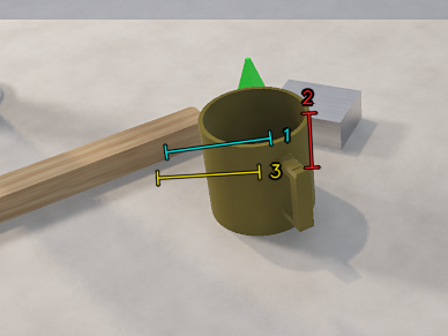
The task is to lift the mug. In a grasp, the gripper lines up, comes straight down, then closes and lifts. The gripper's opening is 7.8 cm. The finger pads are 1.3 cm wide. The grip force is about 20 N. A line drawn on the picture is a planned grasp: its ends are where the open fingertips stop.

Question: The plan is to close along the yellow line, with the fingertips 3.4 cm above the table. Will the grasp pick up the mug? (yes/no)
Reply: yes
